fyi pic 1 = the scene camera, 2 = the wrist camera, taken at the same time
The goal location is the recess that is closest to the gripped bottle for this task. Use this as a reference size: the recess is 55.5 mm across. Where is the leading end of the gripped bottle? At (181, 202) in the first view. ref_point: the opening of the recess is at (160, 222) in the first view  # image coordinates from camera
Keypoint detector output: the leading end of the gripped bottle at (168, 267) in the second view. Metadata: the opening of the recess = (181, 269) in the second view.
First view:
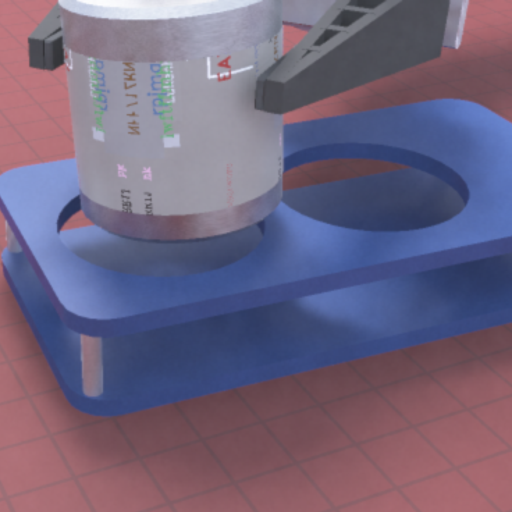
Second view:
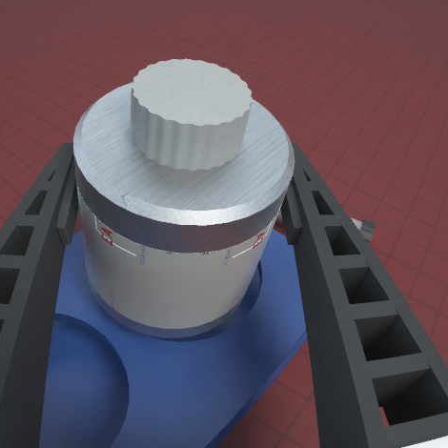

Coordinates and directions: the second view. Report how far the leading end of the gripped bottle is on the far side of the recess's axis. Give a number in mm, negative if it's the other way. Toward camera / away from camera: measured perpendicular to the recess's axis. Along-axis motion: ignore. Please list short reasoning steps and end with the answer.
The second view: lower end at (168, 267), recess at (181, 269)
The first view: lower end at (181, 202), recess at (160, 222)
Let g be the gap along the axis, d the offset away from the second view's camera, and s the offset to the right in the second view
s ≈ -4.5 mm
In the second view it looks 0.5 mm out along the axis: 0.58 g + 0.82 d + 0.02 s = 0.5
In the first view it looks 5.2 mm out along the axis: 0.88 g - 0.44 d + 0.2 s = 5.2
Solving: g = 5.4 mm, d = -3.1 mm
Answer: -3.1

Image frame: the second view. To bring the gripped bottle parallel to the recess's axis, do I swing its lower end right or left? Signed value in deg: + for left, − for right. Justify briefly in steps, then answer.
Lower end at (168, 267)
50 mm back along its center line: (183, 152)
If it were straight, that would be at (164, 148)
The difference has a component of 19.0 px right
At about 4.09 px/mm, that's 19.0 / 4.09 = 4.6 mm
Its top leans asin(4.6 / 50) = 5° that way, so its lower end points left
Answer: -5

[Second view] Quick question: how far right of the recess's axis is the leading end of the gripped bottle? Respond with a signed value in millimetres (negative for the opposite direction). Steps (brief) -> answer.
Lower end at (168, 267), recess at (181, 269)
Gap along the axis ≈ 5.4 mm
Pushed straight in, it lands at (168, 276)
Its miss has a component of 13.3 px left
Scale that way ≈ 2.95 px/mm
Offset = 13.3 / 2.95 = 4.5 mm
Answer: -4.5
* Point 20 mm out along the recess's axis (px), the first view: (161, 152)
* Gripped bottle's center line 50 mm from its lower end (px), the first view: (170, 9)
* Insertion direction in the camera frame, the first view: [0.01, 0.82, 0.57]
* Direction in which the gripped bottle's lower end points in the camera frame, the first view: [0.08, 0.85, 0.51]
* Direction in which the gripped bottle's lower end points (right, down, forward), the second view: [-0.10, 0.74, 0.67]
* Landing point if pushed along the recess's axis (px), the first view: (180, 220)
